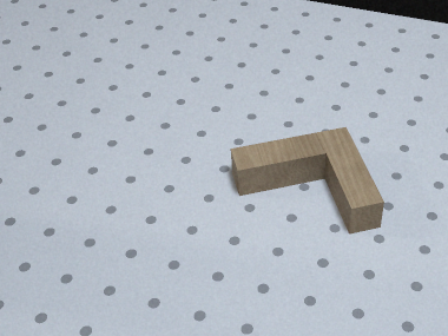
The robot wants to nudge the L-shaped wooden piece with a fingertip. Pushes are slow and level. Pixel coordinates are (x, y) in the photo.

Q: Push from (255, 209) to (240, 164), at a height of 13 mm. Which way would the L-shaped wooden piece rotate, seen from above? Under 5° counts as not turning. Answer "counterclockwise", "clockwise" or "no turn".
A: clockwise

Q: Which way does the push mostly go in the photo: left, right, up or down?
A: up
